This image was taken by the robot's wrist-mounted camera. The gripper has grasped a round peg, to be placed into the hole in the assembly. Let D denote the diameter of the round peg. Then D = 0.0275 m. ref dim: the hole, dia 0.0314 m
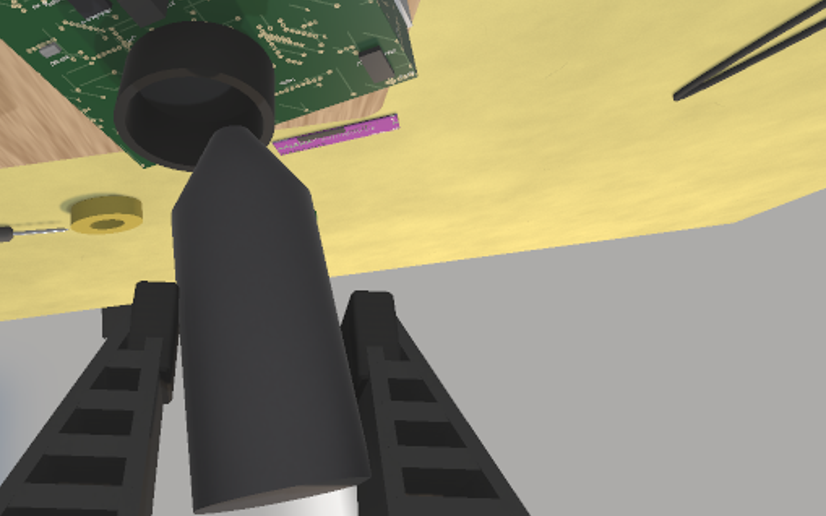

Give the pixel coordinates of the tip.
(231, 135)
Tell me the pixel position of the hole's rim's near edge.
(197, 77)
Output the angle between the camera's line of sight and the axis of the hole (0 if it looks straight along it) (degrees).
51
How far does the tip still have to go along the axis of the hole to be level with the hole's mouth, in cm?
0.8 cm
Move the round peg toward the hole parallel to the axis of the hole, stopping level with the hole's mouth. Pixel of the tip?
(233, 106)
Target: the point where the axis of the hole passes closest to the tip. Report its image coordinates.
(191, 153)
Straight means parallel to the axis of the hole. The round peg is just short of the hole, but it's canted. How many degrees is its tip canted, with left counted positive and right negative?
+11°
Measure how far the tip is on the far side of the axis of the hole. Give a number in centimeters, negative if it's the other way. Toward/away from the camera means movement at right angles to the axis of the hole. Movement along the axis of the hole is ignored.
-0.7
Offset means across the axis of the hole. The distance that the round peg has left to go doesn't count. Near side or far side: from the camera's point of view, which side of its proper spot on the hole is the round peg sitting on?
Near side
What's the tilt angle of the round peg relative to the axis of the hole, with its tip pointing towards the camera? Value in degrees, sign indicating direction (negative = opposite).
7
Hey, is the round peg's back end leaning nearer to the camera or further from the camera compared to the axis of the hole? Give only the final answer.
Further
